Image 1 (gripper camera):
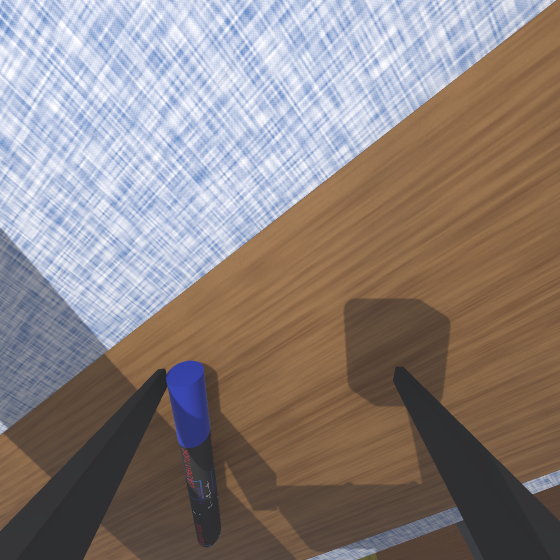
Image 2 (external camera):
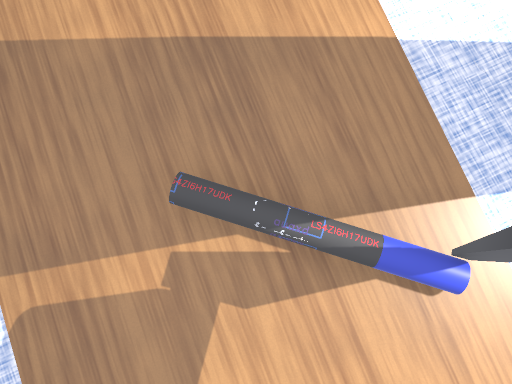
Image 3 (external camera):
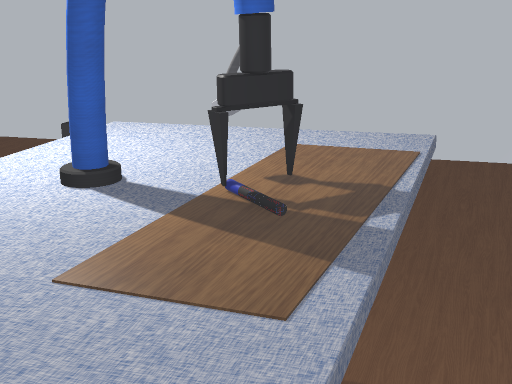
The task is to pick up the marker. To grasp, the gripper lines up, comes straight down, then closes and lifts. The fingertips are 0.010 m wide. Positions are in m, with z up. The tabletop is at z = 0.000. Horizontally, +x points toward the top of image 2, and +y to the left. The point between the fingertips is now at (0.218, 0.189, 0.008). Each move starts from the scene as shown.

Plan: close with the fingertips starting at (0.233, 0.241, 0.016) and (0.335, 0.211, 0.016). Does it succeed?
No.

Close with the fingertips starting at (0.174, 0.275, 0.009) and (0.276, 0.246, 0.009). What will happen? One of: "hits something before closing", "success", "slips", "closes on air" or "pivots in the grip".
hits something before closing

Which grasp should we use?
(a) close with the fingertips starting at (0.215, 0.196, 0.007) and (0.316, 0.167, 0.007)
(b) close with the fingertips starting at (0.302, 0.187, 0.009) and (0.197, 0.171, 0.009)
(a)

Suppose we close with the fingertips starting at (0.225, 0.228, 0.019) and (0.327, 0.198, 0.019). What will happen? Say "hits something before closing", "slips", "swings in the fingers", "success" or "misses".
misses

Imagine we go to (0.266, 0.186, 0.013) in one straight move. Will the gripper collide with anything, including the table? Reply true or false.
false

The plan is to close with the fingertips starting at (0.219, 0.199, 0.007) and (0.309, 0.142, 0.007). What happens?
A finger catches its edge, and pushes it aside.

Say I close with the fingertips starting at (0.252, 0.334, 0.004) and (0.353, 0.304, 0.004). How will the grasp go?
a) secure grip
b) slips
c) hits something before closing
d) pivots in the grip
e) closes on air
e

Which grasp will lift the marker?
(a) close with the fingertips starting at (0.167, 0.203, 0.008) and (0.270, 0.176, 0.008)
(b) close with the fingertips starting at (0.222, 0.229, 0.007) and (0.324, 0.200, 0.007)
(b)
